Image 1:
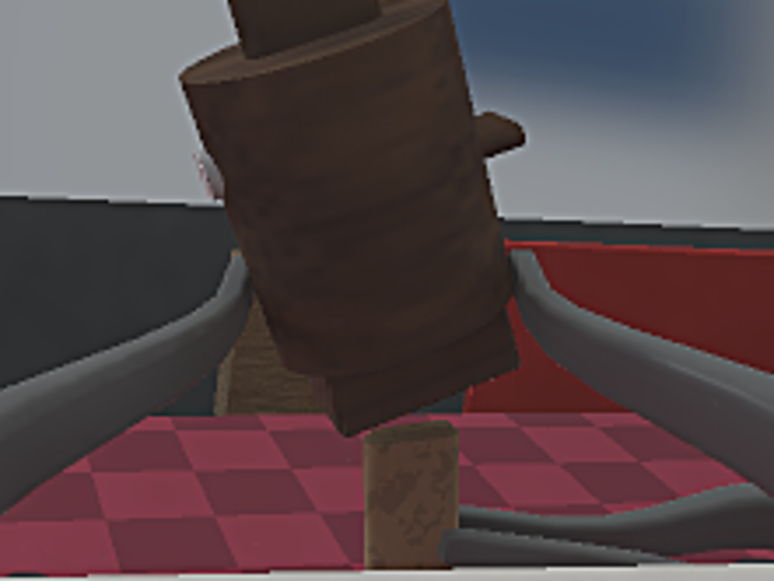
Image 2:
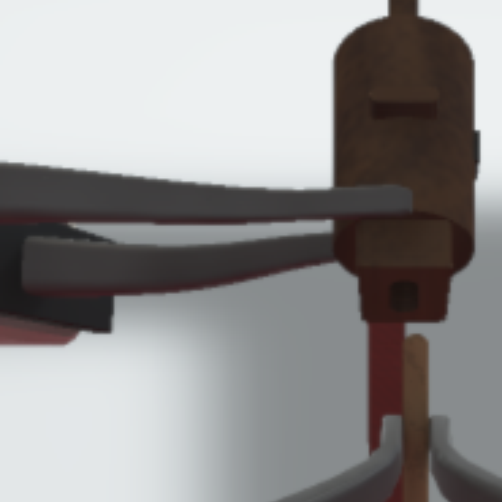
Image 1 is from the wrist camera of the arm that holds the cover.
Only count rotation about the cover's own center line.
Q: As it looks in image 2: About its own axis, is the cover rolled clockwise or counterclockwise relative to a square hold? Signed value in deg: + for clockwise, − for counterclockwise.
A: 18
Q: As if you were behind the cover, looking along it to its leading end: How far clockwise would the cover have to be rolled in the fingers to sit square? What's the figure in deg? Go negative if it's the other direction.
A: 18
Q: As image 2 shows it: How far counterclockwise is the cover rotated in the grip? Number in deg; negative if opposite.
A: -18
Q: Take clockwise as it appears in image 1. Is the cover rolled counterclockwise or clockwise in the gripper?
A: counterclockwise
